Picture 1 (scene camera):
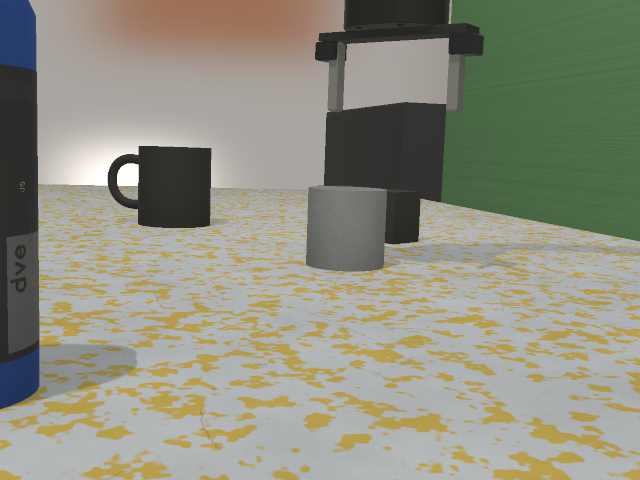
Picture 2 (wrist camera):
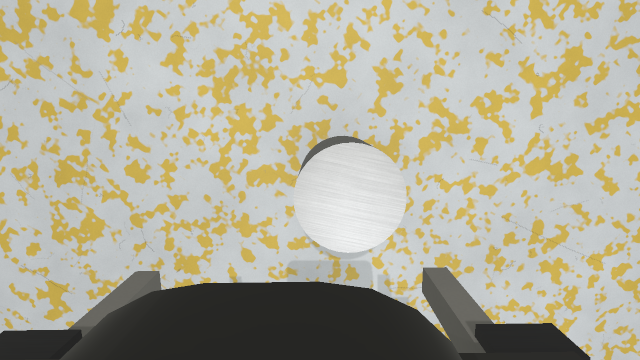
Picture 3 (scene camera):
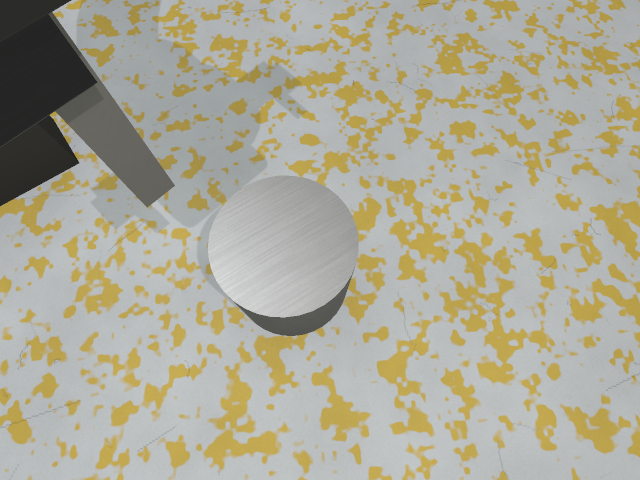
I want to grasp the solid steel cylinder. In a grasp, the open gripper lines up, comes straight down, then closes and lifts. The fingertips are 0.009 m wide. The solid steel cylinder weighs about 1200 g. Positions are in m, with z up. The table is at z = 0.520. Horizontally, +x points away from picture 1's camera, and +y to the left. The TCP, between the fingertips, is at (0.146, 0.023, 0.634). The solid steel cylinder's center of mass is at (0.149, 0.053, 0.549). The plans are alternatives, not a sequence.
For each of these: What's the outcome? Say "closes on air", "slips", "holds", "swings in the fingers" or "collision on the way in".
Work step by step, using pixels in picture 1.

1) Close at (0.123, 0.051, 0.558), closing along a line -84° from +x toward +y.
Open fingertips: (286, 216) and (414, 219)
Their height above the table: 0.038 m
Way in: clear.
The fingers overlap it by 0.020 m from their tips.
They meet a corner or a slope.
That's too steep for friction to hold.
Answer: slips

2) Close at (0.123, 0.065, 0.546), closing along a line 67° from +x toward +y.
Open fingertips: (273, 229) and (392, 239)
Their height above the table: 0.026 m
Way in: clear.
The fingers overlap it by 0.032 m from their tips.
They meet a corner or a slope.
That's too steep for friction to hold.
Answer: slips

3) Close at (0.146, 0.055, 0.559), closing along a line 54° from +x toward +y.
Open fingertips: (294, 209) and (397, 219)
Their height above the table: 0.039 m
Way in: clear.
The fingers overlap it by 0.019 m from their tips.
Width at the pads: 0.057 m
Once gripped, the pads press on it head-on.
Weight: about 1200 g
Center of mass: (346, 227), 0.004 m horizontally from the middle of where it's gripped
The pads can hold that.
Answer: holds
